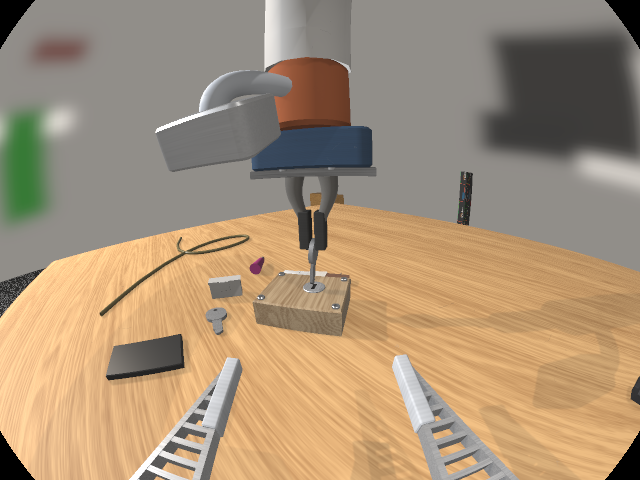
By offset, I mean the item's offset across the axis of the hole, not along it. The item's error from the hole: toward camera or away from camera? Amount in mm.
Toward camera, 3.7 mm.

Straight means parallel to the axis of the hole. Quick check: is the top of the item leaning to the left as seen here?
No.

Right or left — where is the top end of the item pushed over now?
It is pushed over to the right.
